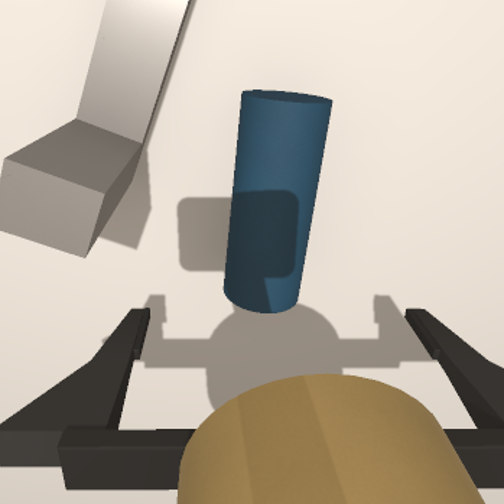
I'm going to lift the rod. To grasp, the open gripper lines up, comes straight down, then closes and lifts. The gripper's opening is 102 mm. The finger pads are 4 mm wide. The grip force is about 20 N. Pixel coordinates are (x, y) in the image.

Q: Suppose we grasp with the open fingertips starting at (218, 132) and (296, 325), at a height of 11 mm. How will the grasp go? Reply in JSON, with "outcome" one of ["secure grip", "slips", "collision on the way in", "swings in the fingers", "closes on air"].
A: {"outcome": "slips"}
